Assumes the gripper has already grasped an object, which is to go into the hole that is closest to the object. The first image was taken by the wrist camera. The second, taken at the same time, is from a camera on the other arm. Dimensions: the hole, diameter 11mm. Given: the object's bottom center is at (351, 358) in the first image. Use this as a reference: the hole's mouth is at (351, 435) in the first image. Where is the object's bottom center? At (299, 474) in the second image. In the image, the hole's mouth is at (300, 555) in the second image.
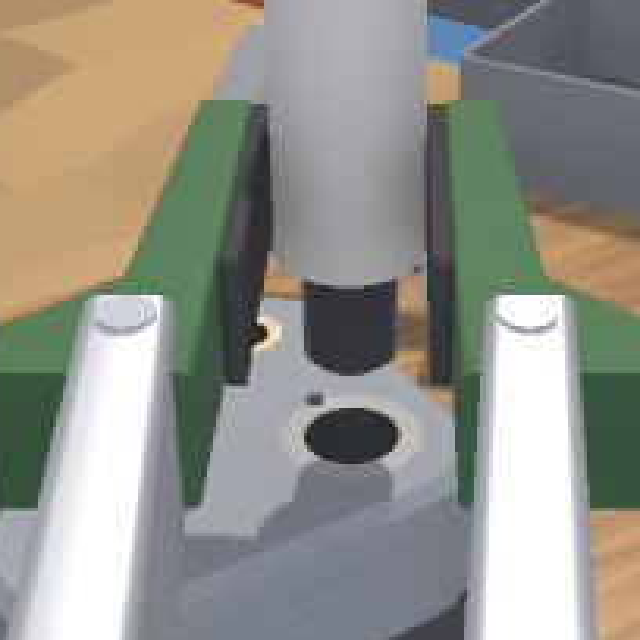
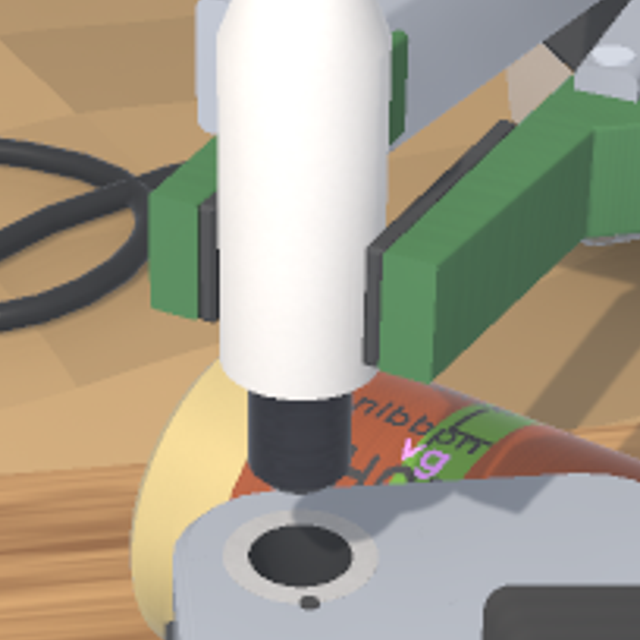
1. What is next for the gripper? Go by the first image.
It's lined up and straight, so guide it straight in.

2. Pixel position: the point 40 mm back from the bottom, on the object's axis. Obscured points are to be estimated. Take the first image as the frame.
(345, 18)

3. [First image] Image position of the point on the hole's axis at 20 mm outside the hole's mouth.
(349, 283)

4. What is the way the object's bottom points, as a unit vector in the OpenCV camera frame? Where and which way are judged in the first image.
[0.00, 0.89, 0.46]

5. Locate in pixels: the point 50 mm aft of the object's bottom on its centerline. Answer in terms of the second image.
(304, 20)

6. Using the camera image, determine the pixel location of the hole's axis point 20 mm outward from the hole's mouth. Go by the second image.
(301, 395)

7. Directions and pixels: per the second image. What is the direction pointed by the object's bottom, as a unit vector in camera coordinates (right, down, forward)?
[0.03, 0.86, 0.52]

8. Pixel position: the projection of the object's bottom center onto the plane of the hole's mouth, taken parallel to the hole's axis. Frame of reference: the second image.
(299, 555)

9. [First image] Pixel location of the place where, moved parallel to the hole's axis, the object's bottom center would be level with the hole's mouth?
(353, 434)
